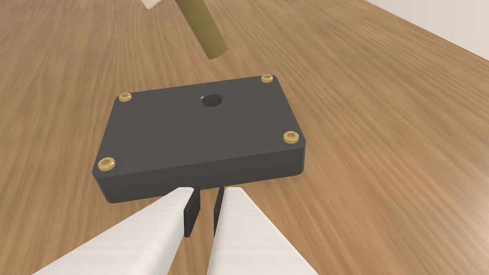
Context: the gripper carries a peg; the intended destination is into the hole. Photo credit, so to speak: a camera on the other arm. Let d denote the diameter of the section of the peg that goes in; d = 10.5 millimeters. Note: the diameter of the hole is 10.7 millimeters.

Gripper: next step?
Swing the peg's top 21° right and 10° toward the camera, pivoting on its tip. Move the peg 6 mm left and 4 mm toward the camera. Then slide it straight in.

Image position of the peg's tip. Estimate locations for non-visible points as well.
(218,53)

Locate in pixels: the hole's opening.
(211,99)

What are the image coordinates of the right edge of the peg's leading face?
(229,47)

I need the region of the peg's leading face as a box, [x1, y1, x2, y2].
[208, 46, 229, 59]

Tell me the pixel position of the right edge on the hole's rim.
(223,98)

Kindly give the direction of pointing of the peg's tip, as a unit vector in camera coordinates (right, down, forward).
[0.45, 0.75, 0.49]

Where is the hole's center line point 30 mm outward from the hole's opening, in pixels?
(201,37)

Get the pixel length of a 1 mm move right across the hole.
2.2

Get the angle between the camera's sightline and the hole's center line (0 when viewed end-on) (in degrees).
58°

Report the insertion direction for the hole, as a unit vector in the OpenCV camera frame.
[0.07, 0.77, 0.64]

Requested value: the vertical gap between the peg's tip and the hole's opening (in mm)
20 mm

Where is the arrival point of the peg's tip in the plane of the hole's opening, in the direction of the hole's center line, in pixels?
(223,93)
